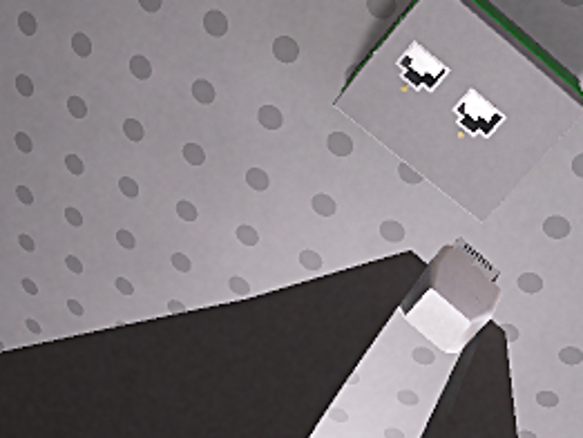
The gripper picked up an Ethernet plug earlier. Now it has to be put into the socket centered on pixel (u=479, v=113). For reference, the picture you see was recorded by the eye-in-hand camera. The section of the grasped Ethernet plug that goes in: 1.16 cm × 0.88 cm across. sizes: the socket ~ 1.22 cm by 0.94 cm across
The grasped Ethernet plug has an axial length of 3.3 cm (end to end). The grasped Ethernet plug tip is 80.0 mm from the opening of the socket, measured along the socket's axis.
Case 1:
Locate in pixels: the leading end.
[470, 264]
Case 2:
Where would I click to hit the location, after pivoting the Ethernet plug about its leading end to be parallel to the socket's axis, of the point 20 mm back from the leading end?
[467, 308]
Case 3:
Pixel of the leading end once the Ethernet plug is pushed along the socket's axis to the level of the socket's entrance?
[478, 151]
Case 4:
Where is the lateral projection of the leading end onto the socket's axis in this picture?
[470, 213]
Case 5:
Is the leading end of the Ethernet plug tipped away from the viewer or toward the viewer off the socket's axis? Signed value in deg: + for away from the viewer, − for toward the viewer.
7
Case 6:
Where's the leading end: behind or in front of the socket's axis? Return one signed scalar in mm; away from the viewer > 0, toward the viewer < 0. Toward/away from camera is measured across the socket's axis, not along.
12
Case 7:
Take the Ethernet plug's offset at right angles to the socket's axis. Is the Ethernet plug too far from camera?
Yes
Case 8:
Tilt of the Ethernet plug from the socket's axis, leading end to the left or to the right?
right
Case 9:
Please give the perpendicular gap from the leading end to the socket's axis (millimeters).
12 mm
